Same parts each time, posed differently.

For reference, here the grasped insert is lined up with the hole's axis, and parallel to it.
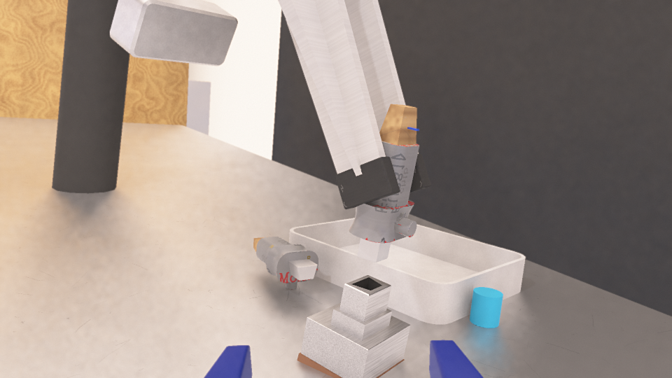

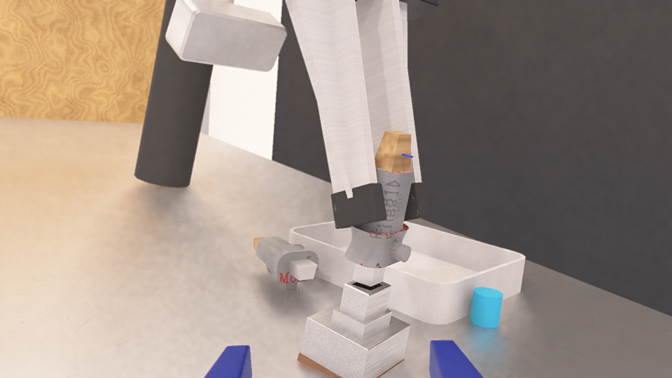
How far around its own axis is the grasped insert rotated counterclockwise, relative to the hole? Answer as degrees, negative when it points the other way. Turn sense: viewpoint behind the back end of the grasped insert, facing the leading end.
0
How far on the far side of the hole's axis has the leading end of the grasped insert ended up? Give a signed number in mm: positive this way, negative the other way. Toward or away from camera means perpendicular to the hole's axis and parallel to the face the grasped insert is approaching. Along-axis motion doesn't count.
0
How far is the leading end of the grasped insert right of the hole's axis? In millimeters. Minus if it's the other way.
0
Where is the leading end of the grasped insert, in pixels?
(368, 280)
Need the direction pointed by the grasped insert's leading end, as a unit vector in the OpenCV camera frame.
[-0.17, 0.96, 0.23]

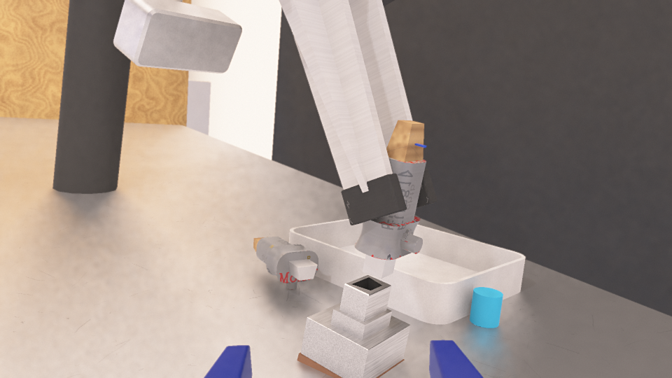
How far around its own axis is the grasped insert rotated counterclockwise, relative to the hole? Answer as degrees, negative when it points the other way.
0
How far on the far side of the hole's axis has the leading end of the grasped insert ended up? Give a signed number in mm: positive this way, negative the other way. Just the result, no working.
-2
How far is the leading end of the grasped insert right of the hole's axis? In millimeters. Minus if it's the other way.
4
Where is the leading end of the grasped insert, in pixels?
(379, 272)
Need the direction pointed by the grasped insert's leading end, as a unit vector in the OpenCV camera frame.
[-0.18, 0.96, 0.24]

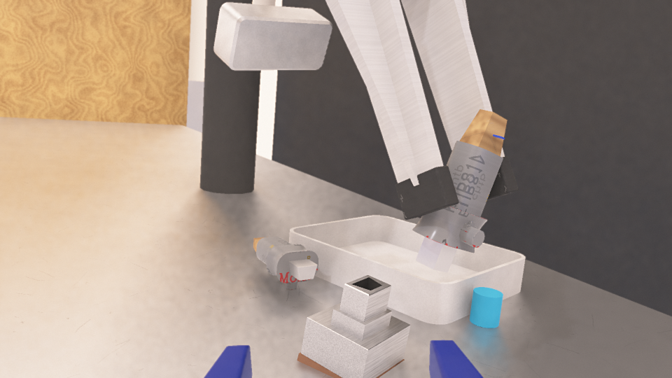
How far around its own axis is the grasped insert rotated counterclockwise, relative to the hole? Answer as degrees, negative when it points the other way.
-17
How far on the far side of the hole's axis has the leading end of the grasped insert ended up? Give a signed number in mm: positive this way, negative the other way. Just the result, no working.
-10
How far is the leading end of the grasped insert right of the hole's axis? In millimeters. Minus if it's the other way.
26
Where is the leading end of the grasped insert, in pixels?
(433, 267)
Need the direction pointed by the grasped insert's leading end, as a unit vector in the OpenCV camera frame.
[-0.35, 0.93, 0.06]

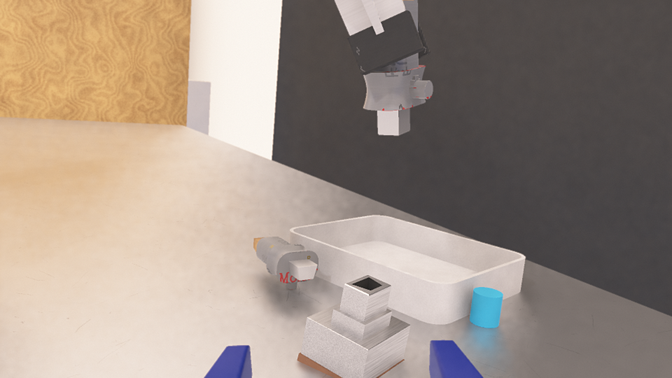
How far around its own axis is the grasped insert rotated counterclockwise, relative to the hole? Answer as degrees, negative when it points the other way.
2
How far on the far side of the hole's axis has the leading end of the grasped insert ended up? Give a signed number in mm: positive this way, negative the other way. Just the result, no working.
1
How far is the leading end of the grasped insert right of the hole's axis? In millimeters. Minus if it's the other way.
-1
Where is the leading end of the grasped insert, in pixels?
(395, 132)
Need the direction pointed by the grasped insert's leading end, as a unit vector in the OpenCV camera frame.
[0.05, 0.95, 0.30]

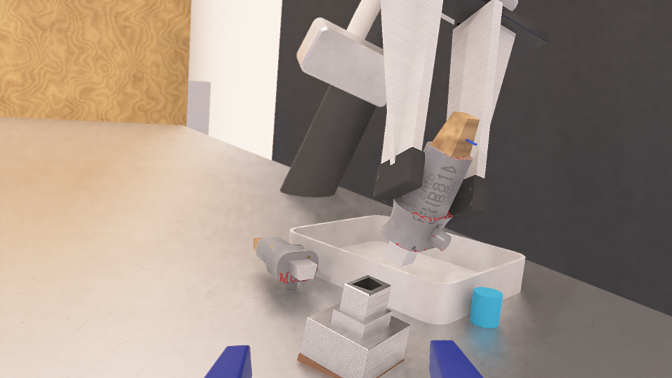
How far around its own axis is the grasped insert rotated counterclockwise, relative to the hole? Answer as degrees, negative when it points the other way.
-4
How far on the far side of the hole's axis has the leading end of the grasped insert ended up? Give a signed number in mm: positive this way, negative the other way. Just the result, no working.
-5
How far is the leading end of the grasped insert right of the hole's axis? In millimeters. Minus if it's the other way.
11
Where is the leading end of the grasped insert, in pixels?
(399, 259)
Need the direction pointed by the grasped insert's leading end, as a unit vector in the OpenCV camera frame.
[-0.35, 0.87, 0.34]

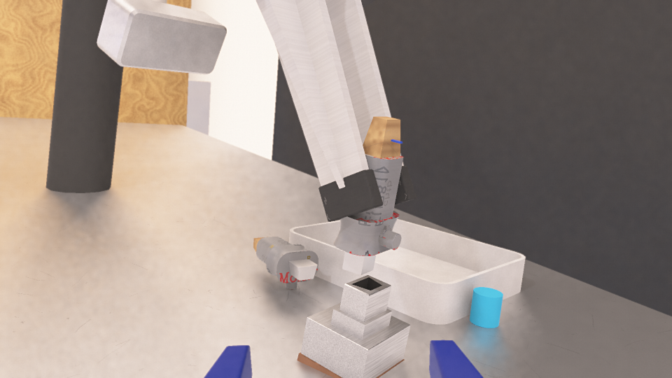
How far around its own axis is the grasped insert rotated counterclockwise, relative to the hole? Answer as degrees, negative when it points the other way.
0
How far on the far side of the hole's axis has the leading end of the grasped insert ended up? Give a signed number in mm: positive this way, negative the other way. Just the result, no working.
-3
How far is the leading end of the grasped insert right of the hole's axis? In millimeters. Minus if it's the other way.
-5
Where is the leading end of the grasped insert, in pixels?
(359, 269)
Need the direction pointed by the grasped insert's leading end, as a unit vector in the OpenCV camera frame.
[-0.16, 0.96, 0.24]

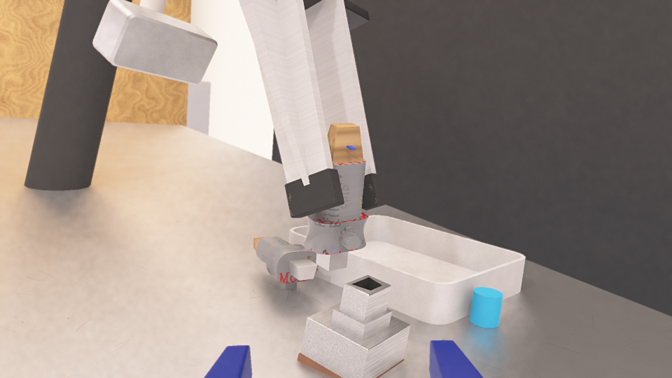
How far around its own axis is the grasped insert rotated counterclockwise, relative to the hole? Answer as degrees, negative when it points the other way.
-23
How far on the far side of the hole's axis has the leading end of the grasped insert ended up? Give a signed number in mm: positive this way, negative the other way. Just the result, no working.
12
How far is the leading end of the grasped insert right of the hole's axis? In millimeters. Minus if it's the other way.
-18
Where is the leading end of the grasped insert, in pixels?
(333, 265)
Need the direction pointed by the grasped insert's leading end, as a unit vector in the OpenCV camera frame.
[-0.08, 0.94, 0.33]
